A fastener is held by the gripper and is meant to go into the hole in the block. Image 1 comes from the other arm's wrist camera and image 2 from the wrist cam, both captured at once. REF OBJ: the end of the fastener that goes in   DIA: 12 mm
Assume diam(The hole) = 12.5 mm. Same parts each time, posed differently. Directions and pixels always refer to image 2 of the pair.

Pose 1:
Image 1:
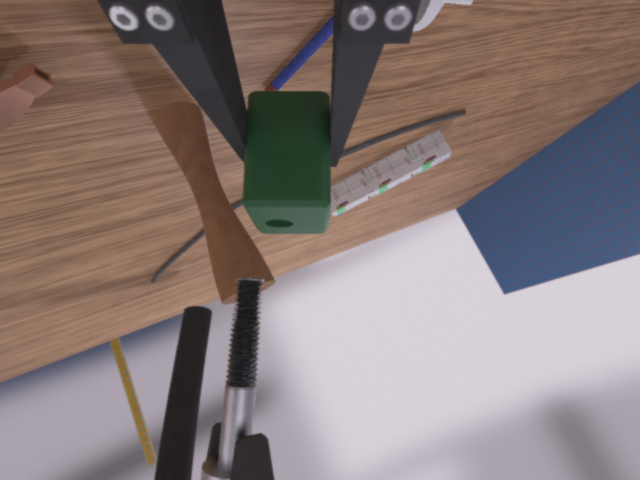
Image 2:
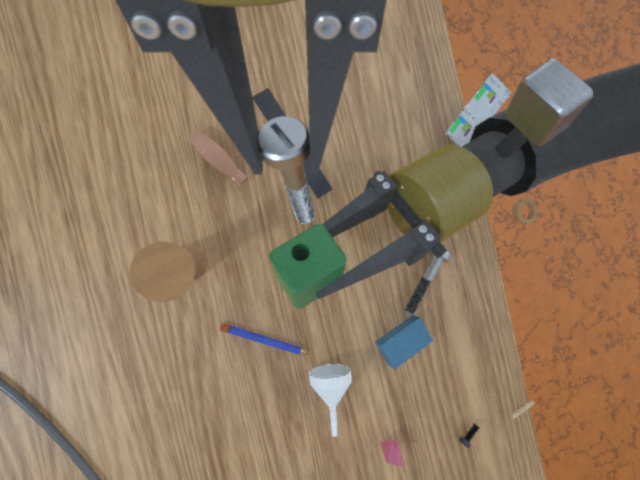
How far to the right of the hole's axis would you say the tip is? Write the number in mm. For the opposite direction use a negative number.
+5
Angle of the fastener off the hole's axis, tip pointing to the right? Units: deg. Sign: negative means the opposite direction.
+6
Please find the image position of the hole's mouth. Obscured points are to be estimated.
(300, 252)

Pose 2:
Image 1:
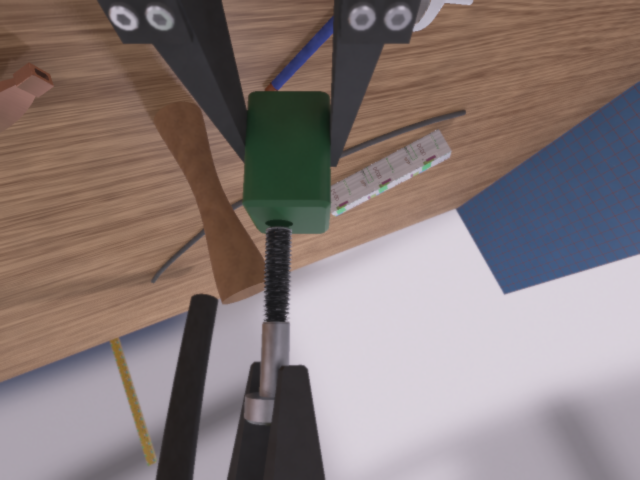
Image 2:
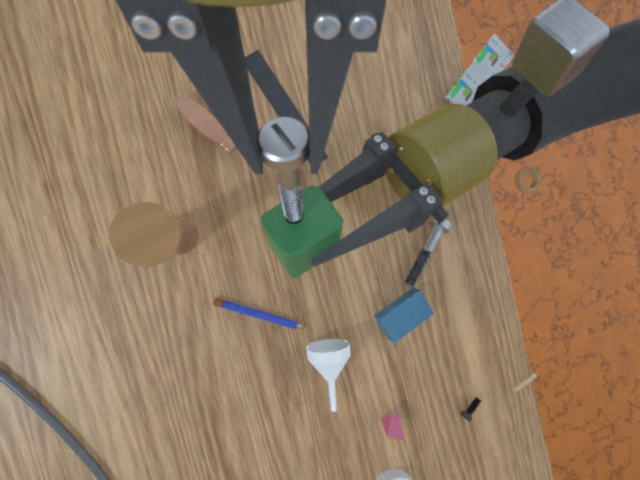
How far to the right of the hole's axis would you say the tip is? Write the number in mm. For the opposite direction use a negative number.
0
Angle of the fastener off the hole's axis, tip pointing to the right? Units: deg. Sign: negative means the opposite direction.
0
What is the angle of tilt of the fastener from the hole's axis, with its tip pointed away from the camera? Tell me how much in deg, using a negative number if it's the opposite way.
0
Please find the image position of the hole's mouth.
(293, 215)

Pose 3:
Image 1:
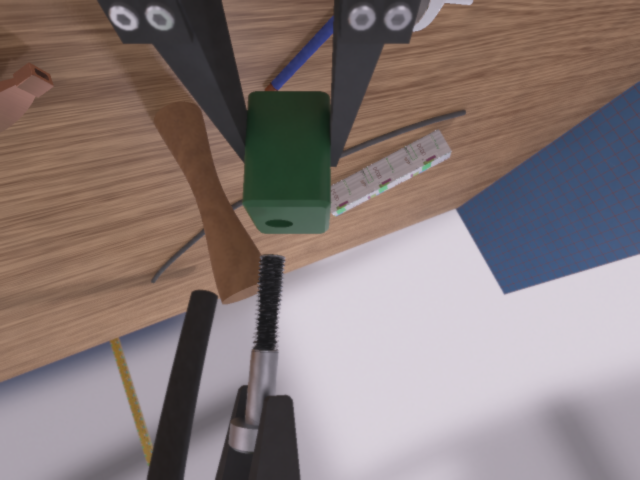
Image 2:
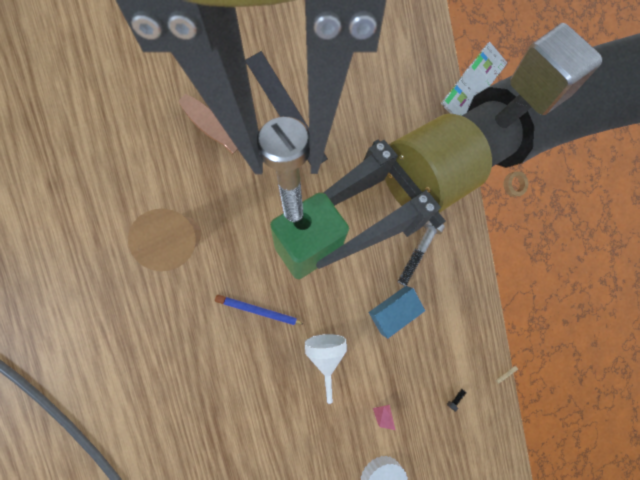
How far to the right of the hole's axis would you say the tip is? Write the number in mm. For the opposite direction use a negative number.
-6
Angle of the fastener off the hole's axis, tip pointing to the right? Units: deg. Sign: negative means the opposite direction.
+3
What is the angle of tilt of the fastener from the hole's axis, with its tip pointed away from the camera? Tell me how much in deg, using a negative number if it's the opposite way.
-2
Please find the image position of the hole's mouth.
(302, 221)

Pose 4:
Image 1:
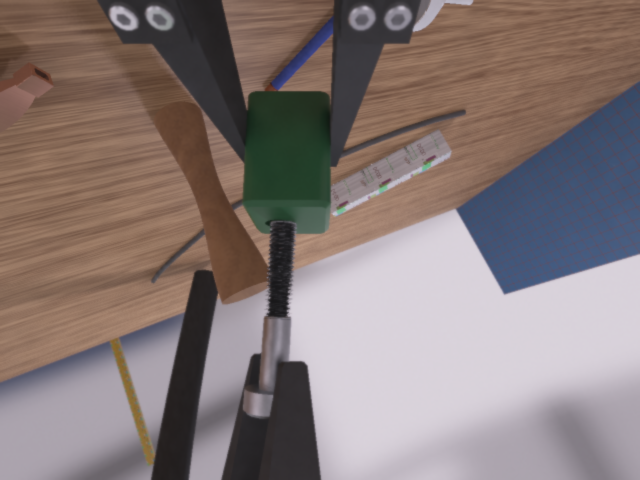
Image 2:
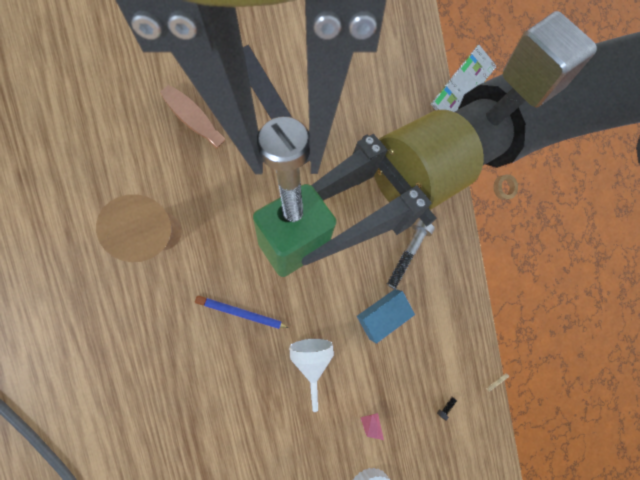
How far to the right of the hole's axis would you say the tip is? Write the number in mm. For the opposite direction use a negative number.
+4
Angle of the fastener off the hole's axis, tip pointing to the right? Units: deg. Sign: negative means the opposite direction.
+4
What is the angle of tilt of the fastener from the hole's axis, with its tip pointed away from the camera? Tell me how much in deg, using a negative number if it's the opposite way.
0
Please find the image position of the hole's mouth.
(287, 213)

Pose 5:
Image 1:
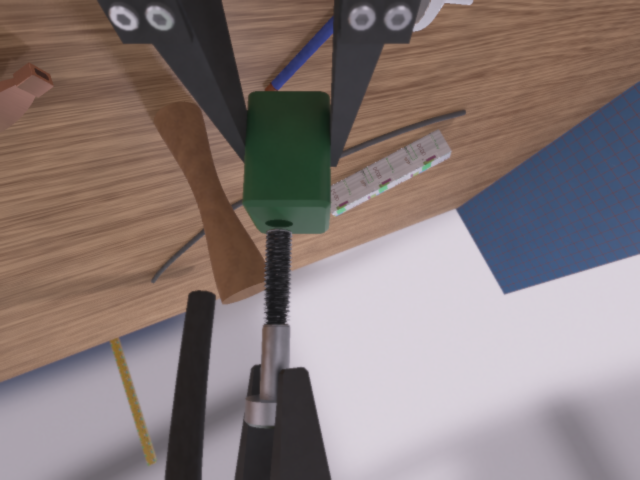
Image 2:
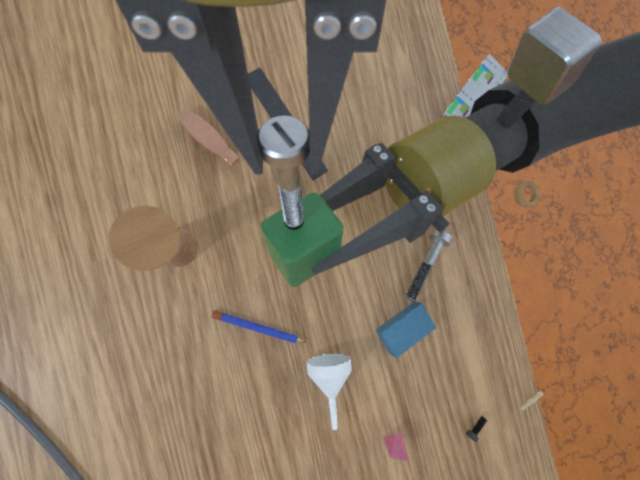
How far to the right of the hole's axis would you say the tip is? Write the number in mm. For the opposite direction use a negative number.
0
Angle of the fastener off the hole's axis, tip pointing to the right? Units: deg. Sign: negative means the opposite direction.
0
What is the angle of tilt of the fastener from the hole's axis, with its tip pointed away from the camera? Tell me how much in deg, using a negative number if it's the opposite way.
0
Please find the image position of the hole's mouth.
(294, 221)
